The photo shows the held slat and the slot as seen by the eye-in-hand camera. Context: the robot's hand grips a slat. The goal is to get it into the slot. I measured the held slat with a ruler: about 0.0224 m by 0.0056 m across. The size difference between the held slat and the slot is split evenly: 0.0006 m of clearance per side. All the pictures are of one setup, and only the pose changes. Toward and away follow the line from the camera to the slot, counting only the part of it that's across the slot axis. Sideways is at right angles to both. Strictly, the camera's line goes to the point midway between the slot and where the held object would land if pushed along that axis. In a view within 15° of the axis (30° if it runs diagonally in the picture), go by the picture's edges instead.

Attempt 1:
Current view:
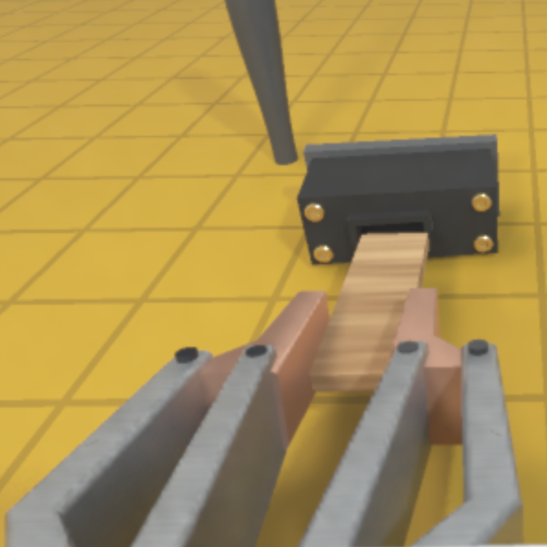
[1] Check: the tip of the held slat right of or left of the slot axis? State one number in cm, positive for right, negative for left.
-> +0.2
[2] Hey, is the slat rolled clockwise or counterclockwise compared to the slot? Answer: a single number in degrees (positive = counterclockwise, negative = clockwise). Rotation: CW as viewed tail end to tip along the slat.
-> 0
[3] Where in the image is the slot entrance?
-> (390,232)

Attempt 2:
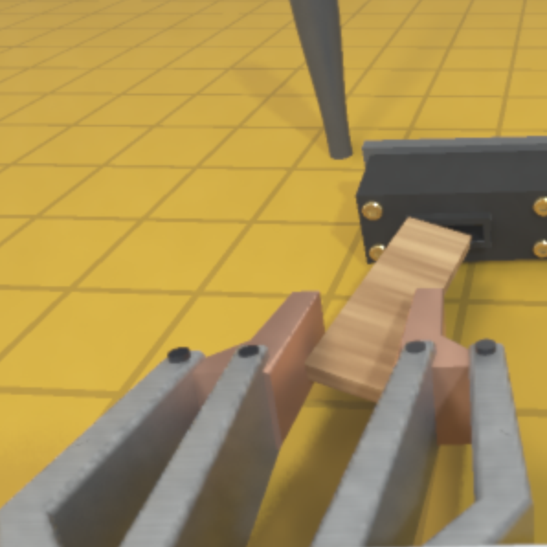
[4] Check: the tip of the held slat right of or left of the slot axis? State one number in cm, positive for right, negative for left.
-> -0.4
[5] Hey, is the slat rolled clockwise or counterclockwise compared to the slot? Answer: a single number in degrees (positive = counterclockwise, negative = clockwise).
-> -12
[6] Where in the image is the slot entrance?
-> (449,234)

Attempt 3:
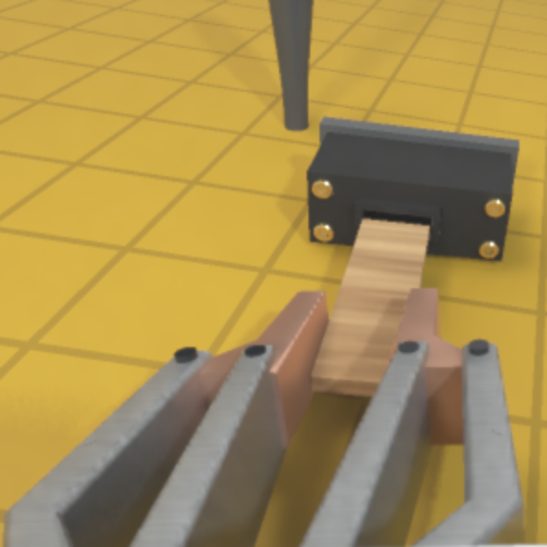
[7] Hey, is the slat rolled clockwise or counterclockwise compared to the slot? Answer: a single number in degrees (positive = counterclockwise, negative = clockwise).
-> 0
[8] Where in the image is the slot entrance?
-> (397,223)

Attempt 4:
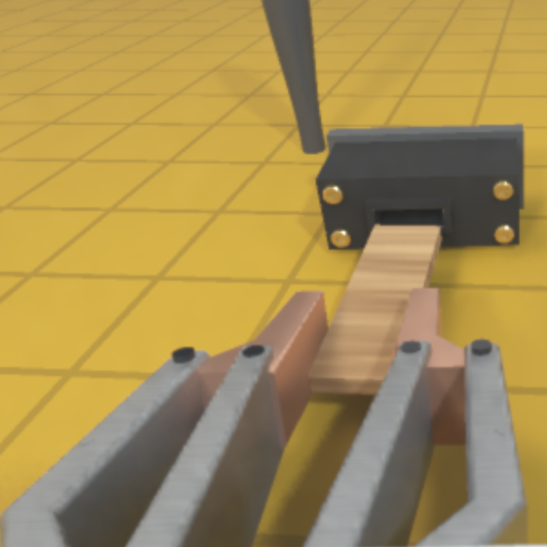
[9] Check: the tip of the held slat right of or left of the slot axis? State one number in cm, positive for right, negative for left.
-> +0.1
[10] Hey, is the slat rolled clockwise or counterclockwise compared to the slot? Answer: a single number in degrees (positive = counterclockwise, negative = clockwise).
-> 0
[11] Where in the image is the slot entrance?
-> (409,218)

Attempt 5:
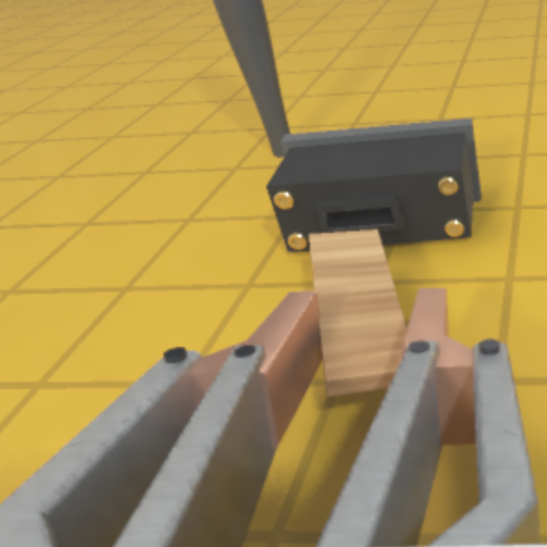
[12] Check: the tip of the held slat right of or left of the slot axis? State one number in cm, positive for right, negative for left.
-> -0.3
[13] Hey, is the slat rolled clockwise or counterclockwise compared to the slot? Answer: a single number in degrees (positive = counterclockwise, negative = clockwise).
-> -11
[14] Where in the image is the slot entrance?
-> (359,218)

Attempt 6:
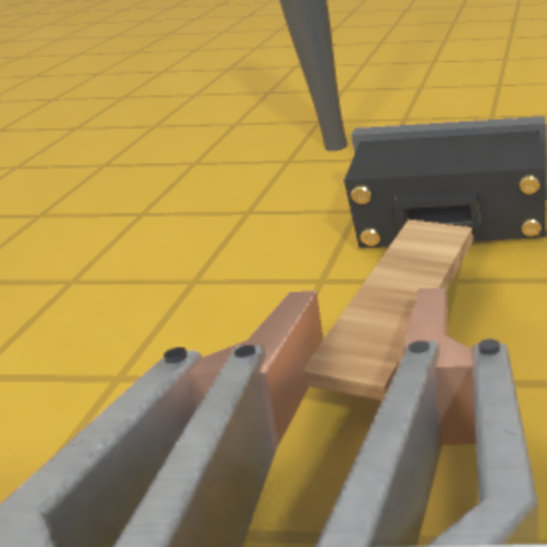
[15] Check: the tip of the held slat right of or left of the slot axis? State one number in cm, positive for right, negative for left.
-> +0.2
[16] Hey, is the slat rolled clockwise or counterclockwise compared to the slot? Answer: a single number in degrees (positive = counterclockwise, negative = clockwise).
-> -2
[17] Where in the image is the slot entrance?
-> (437,215)

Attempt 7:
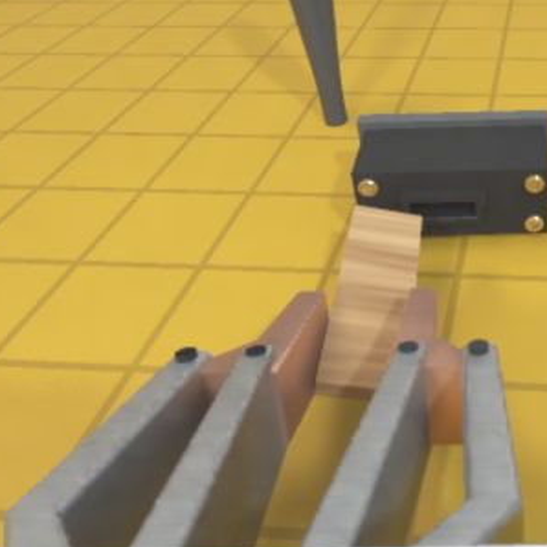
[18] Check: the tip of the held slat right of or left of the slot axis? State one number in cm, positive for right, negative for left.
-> -1.8
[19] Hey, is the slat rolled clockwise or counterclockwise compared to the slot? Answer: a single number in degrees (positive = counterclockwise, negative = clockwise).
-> -16
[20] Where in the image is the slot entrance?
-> (442,210)

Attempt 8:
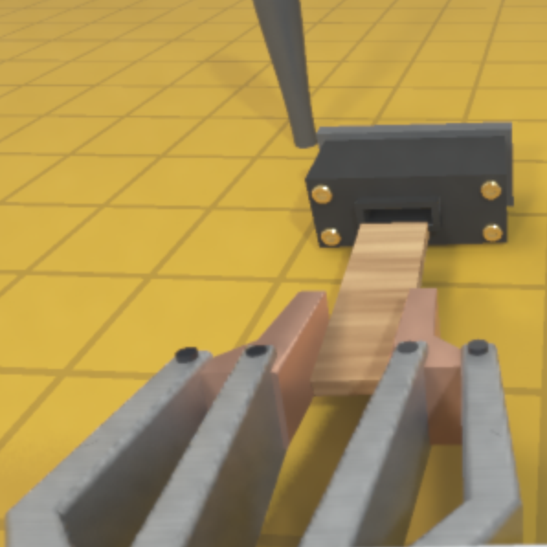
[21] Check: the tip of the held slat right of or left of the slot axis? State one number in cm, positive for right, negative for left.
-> 0.0
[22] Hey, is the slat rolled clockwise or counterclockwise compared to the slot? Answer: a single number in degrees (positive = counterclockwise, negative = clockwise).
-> 0
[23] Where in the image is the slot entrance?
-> (398,217)
